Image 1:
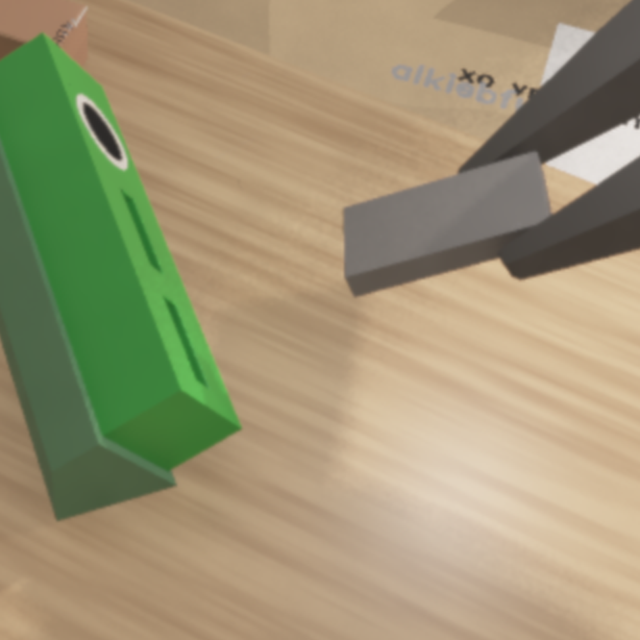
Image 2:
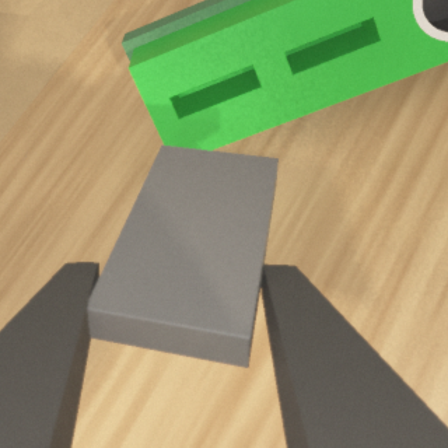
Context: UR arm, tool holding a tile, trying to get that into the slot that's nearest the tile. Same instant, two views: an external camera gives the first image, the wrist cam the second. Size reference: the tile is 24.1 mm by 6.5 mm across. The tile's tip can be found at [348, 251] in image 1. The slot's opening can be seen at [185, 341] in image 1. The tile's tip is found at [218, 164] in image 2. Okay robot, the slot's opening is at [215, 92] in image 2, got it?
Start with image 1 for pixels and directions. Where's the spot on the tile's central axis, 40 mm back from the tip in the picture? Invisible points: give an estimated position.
[522, 202]

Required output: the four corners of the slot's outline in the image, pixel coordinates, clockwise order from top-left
[162, 294], [175, 304], [209, 388], [196, 380]

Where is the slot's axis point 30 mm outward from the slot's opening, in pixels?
[294, 276]

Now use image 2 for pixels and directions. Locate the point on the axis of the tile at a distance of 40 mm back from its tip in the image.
[174, 310]

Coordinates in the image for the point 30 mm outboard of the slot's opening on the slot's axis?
[221, 135]

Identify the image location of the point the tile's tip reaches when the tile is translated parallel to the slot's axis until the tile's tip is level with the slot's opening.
[209, 95]

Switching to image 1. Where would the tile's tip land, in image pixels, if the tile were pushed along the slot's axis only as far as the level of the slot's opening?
[188, 346]

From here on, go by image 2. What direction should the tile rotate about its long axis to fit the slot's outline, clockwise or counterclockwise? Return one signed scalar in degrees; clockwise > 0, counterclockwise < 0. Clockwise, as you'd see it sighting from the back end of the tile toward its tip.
-23

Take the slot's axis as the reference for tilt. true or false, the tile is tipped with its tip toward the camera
true

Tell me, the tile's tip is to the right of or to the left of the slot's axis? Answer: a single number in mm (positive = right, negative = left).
-2

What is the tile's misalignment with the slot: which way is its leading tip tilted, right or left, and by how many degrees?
Right, 14 degrees

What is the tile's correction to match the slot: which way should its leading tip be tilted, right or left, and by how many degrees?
Left, 14 degrees

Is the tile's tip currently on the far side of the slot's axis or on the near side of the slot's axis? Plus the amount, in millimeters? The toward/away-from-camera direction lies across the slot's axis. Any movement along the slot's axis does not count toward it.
Far side, 1 mm

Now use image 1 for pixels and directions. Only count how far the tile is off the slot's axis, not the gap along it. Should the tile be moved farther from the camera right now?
Yes

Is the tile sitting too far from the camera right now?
No
